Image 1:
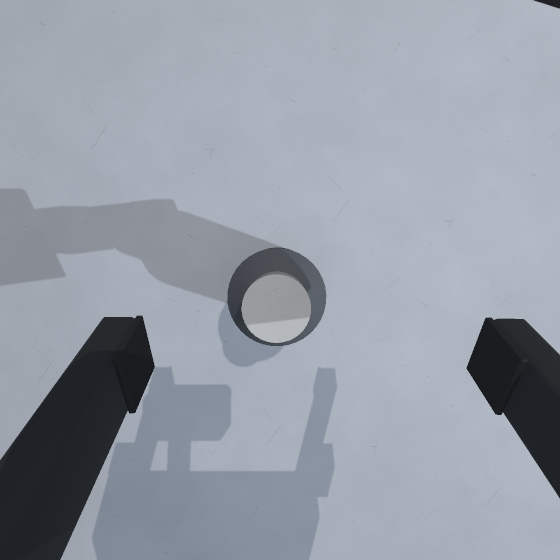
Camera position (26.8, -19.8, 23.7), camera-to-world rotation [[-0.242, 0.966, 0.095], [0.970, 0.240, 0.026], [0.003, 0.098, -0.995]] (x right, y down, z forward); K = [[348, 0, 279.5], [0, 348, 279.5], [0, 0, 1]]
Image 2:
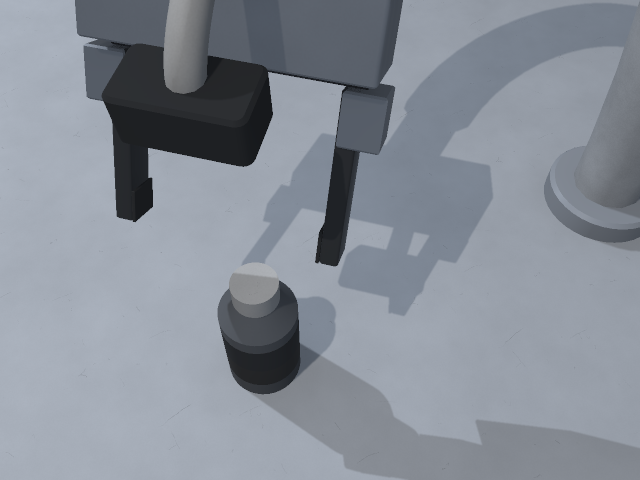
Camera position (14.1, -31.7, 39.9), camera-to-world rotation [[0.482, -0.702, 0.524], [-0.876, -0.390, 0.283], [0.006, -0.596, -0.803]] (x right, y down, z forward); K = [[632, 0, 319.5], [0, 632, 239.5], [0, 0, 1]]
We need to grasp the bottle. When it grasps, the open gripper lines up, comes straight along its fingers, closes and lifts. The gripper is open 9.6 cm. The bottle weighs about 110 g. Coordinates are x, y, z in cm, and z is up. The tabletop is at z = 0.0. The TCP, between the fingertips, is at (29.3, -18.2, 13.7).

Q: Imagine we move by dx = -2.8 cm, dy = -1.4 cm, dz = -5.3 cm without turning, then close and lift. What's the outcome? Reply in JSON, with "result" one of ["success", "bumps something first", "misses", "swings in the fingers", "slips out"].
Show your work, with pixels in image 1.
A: Open fingertips: (175, 240) and (395, 241)
Their height above the table: 8.4 cm
Way in: clear.
The fingers overlap it by 2.1 cm from their tips.
They meet a corner or a slope.
That's too steep for friction to hold.
Answer: {"result": "slips out"}

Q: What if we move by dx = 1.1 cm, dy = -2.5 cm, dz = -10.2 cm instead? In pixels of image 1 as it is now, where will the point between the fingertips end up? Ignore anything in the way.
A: (250, 302)

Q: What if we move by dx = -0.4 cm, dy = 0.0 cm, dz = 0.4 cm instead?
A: (317, 334)

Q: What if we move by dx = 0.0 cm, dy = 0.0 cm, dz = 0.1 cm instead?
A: (312, 343)

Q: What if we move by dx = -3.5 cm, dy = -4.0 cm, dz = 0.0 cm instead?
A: (205, 190)

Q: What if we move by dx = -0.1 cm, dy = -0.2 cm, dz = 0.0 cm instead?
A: (305, 337)

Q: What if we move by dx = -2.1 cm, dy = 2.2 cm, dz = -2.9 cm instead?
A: (375, 282)

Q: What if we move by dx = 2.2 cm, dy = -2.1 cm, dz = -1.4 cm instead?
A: (233, 376)

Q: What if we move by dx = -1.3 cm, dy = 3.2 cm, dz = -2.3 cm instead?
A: (400, 311)
